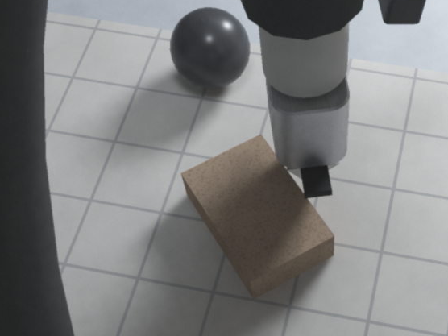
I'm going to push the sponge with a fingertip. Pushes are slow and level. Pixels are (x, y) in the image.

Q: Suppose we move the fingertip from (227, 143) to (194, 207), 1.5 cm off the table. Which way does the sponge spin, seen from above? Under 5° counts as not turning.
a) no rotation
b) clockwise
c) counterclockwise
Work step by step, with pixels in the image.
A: In the image, it goes mostly down.
The center of mass is at (257, 214).
The push's line passes left of the center of mass.
Pushing down, left of the center of mass, turns it counterclockwise.
Answer: c
